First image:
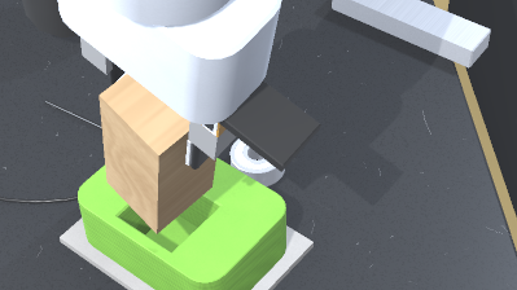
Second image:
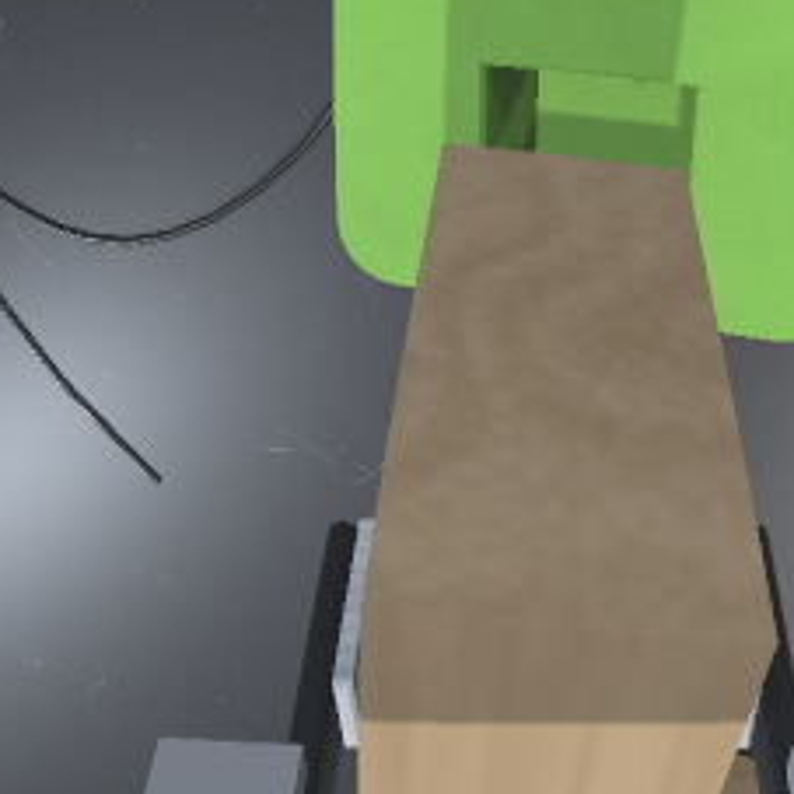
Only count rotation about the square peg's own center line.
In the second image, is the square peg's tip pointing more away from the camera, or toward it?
Away
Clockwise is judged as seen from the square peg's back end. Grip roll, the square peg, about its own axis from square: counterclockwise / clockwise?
Clockwise
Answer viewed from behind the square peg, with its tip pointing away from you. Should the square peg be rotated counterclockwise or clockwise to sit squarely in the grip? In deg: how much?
6.6° counterclockwise
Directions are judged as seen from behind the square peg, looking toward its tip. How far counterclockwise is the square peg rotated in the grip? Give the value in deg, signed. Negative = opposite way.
-6.6
